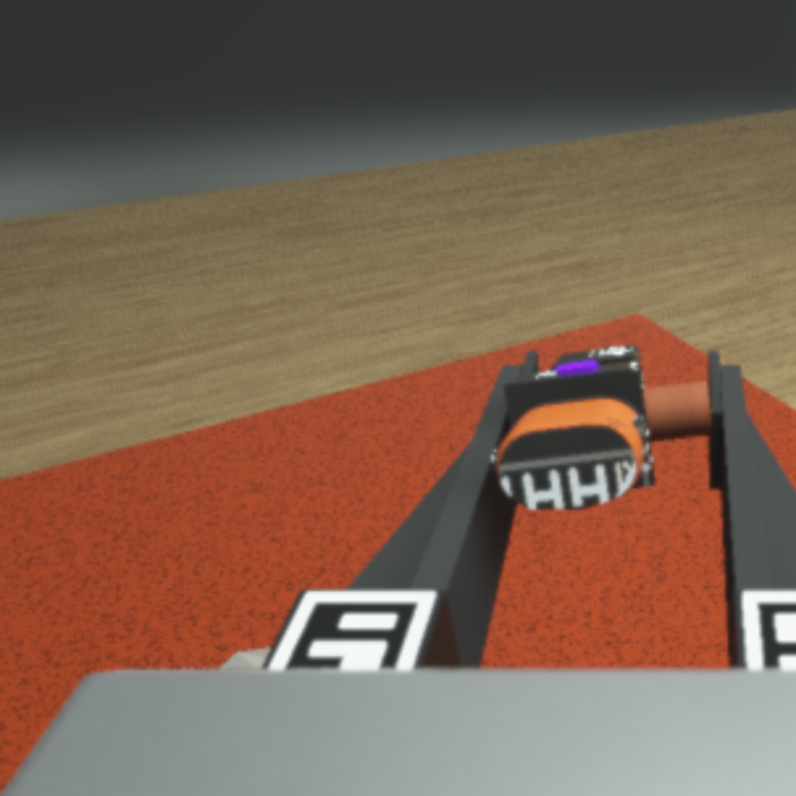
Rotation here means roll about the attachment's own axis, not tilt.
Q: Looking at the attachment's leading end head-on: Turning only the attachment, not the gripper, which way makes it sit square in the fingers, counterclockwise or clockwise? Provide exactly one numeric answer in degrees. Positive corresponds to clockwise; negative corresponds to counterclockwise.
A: -7
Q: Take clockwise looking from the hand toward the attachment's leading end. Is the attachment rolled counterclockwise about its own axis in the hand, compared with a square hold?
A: Yes
